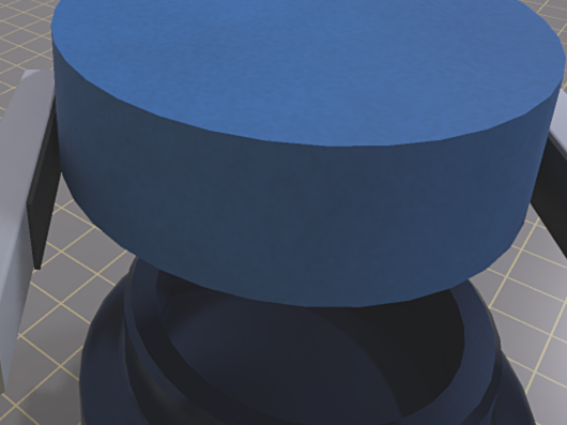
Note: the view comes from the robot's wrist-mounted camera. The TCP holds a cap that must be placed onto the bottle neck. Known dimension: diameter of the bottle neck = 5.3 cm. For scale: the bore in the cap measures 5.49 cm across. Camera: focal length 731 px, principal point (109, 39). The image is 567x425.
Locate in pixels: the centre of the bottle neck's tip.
(303, 294)
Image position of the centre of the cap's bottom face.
(278, 143)
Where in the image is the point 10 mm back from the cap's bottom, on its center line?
(284, 76)
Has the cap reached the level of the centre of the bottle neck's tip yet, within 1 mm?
No
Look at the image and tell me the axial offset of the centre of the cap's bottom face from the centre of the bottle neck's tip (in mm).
26.1
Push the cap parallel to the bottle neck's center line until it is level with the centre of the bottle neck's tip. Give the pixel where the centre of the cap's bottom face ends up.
(265, 292)
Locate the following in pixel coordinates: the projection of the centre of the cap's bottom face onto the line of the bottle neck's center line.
(320, 144)
